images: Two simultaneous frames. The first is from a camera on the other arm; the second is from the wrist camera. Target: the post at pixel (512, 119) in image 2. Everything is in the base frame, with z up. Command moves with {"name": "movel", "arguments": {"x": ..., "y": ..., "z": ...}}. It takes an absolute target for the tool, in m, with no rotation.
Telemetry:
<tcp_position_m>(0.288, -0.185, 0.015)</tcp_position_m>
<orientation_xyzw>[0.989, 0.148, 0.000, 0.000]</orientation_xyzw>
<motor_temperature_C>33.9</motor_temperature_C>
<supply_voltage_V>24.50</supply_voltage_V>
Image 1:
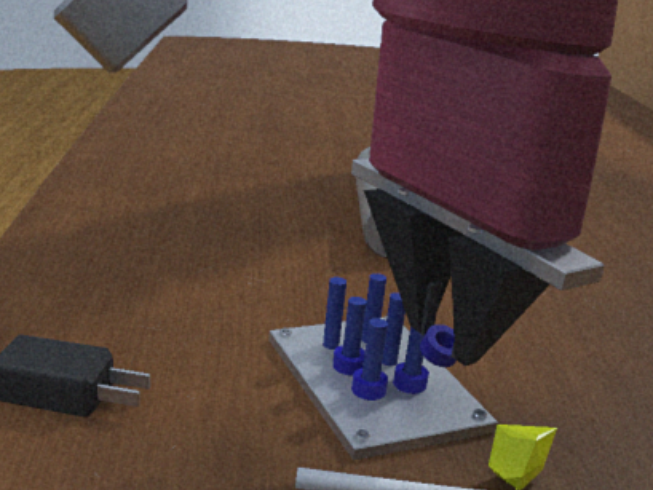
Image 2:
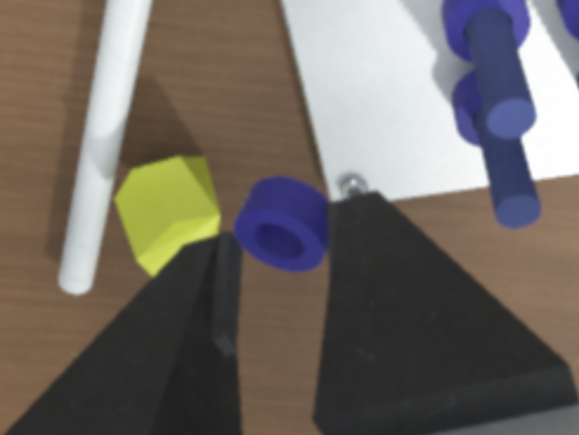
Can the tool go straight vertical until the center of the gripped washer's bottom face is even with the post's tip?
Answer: {"name": "movel", "arguments": {"x": 0.288, "y": -0.185, "z": 0.010}}
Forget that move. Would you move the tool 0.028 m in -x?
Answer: {"name": "movel", "arguments": {"x": 0.260, "y": -0.185, "z": 0.015}}
